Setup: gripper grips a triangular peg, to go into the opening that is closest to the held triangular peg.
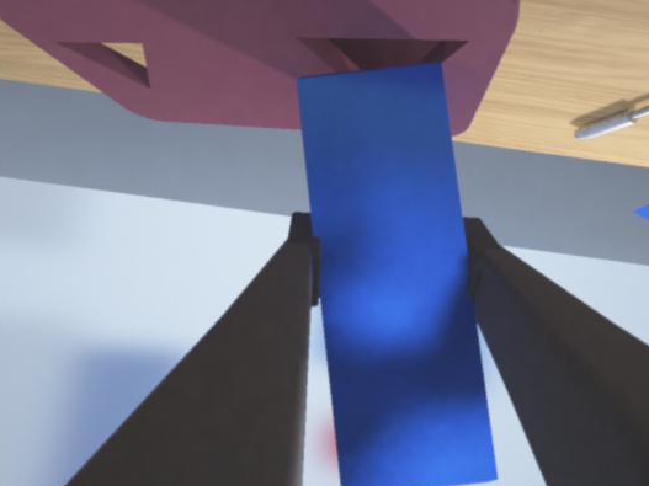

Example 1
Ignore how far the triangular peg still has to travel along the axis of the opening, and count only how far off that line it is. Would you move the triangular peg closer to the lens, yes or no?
Yes

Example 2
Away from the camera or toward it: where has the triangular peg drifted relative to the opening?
Away from it

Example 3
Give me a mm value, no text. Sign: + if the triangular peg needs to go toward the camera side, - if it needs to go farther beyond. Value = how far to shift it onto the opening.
4

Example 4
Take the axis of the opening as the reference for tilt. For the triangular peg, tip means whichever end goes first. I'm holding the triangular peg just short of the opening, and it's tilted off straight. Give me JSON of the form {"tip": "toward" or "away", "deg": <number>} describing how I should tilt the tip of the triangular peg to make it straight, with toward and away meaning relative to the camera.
{"tip": "away", "deg": 6}

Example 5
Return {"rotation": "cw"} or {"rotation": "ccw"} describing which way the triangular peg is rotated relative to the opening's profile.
{"rotation": "cw"}

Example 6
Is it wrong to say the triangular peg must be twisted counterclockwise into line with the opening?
No

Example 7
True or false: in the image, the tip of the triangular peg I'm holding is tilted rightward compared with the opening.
False

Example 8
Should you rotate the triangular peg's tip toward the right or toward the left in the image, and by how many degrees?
Toward the right, 14°

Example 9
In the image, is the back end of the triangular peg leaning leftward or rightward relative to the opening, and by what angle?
Rightward, 14°

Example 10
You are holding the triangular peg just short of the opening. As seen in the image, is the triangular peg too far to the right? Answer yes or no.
No

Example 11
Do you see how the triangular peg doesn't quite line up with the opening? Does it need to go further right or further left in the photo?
It needs to go further right.

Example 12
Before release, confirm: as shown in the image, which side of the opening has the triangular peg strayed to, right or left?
Left
